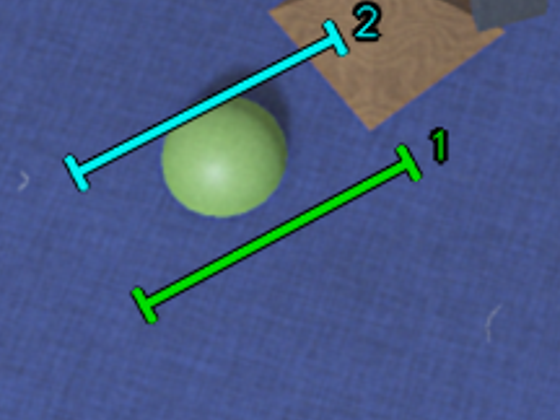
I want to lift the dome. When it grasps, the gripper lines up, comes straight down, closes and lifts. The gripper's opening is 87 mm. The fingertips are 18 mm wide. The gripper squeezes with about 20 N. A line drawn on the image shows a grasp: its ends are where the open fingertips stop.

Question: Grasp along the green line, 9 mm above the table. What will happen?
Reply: The fingers miss it, and close on air.
